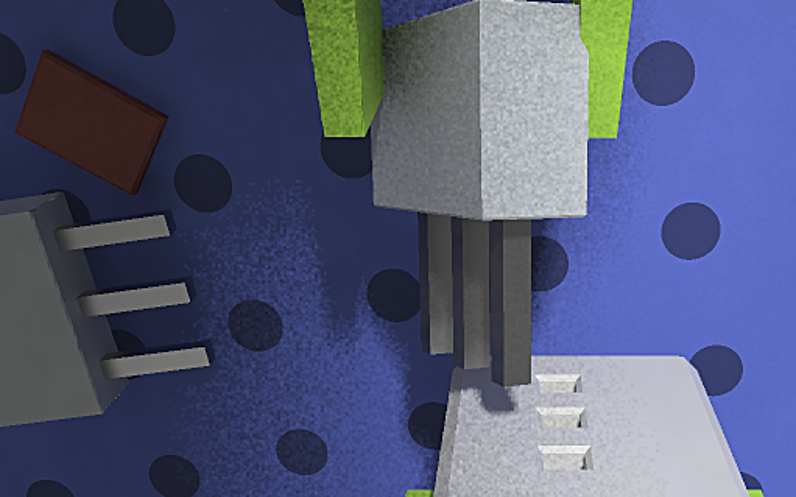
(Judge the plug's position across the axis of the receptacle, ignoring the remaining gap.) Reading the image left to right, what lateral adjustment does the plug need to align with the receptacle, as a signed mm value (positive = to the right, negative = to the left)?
+11.7 mm

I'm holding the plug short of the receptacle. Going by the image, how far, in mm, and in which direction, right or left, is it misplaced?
11.7 mm, left

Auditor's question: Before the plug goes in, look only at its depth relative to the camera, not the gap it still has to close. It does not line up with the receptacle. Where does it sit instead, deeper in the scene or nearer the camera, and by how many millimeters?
Deeper in the scene, 3.3 mm

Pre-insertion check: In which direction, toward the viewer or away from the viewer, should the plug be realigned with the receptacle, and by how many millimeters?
Toward the viewer, 3.3 mm

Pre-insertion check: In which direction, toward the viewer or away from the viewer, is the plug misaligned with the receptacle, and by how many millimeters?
Away from the viewer, 3.3 mm

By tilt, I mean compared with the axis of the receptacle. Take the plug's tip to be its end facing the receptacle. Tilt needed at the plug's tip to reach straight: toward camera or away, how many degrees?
Away, 9.9°
